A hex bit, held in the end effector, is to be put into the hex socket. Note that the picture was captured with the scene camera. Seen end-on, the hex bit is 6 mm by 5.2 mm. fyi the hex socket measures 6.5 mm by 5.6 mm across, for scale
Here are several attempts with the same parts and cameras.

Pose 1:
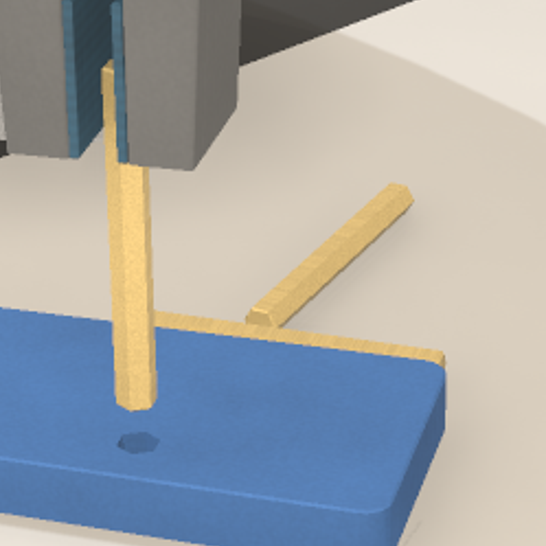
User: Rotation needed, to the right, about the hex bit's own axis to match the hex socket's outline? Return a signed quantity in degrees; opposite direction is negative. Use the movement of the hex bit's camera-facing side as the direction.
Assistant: 0
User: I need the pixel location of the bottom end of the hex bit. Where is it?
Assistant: [136, 402]
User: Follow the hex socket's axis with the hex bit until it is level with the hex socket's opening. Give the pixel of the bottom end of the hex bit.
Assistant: [138, 442]

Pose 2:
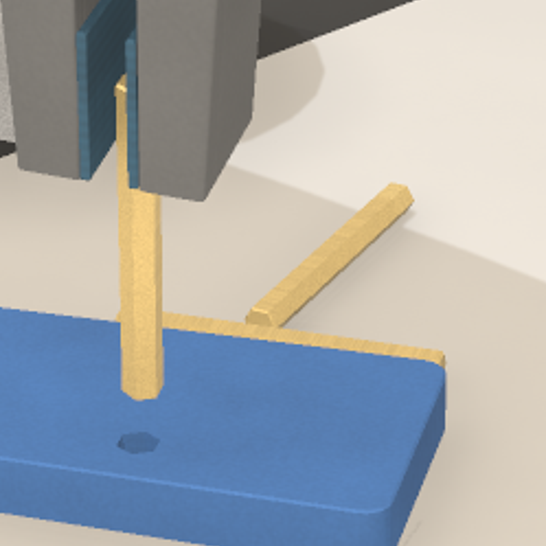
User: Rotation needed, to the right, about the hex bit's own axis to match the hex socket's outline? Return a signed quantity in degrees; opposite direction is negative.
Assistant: 2
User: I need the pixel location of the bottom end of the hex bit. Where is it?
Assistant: [142, 389]
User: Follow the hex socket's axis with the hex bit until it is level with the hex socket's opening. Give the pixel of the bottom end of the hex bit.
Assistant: [144, 430]

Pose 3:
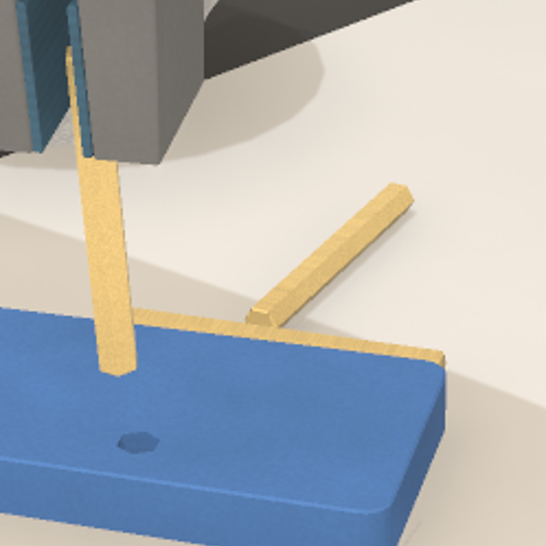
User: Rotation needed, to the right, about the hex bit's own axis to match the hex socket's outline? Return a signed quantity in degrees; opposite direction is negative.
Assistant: -16
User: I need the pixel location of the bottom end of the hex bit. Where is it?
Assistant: [118, 365]
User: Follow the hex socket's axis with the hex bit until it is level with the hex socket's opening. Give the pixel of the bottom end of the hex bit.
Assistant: [121, 436]

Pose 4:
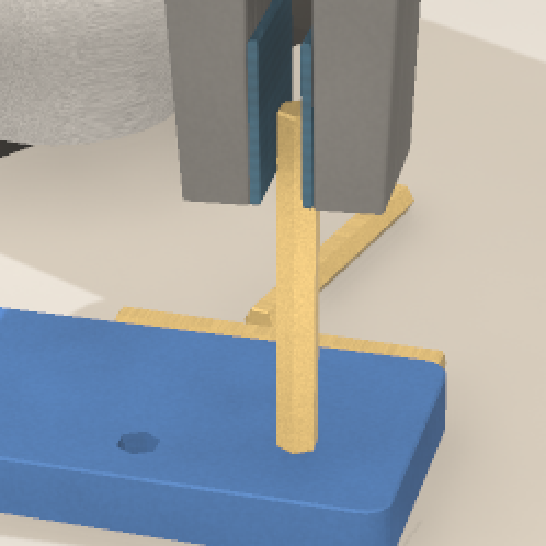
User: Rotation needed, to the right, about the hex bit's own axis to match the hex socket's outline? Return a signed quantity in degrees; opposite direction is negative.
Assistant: -3
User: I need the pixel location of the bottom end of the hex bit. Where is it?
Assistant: [297, 444]
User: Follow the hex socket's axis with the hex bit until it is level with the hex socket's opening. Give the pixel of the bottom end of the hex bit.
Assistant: [297, 462]

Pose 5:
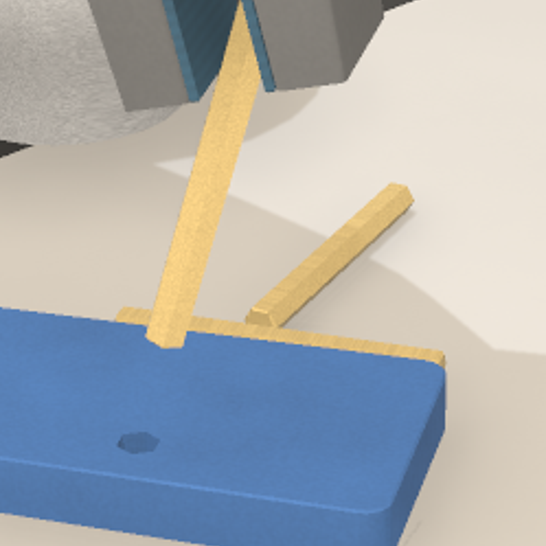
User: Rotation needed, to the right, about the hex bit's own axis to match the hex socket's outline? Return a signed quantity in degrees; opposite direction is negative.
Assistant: -11
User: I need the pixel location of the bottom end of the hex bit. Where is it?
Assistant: [164, 338]
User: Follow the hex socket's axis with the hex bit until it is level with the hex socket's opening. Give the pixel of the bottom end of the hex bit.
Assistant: [168, 470]

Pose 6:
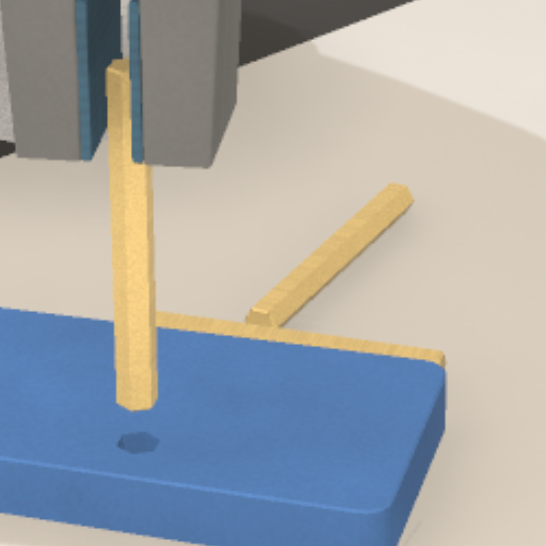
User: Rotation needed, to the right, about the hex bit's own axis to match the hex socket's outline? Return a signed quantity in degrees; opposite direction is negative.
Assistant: 0
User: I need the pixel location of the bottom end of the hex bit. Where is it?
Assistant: [137, 402]
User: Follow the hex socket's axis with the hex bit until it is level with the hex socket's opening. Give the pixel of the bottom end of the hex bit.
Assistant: [139, 443]

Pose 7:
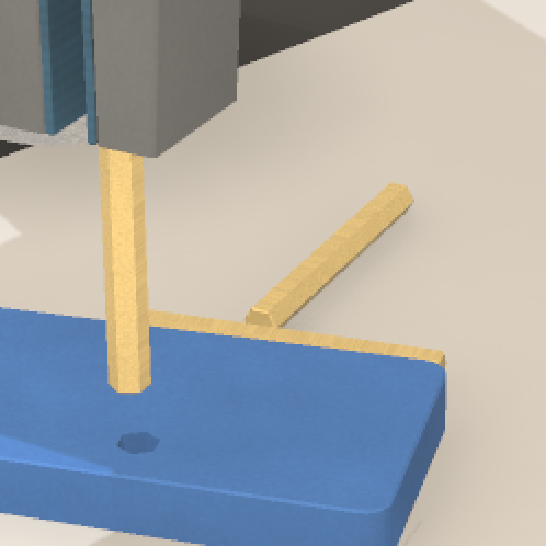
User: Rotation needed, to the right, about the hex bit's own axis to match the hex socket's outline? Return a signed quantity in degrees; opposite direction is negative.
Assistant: 14
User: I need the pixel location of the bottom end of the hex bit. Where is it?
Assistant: [129, 385]
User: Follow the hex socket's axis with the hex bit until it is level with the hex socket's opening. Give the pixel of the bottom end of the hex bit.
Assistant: [132, 439]

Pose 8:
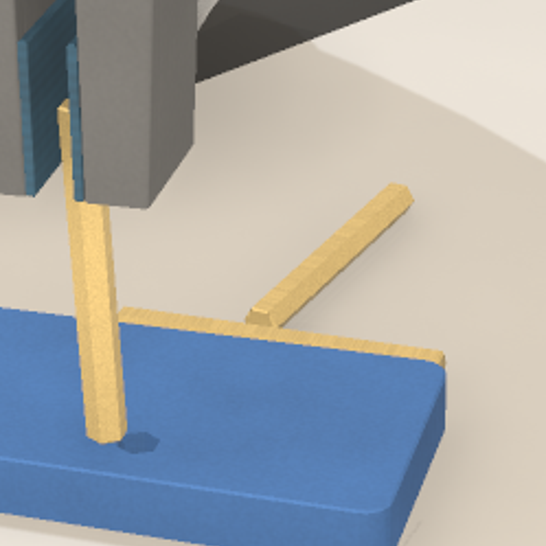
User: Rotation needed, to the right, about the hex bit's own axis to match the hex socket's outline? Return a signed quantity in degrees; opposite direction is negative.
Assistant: 0
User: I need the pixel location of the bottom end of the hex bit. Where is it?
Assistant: [107, 435]
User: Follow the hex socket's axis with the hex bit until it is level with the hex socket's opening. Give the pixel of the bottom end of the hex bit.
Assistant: [107, 437]
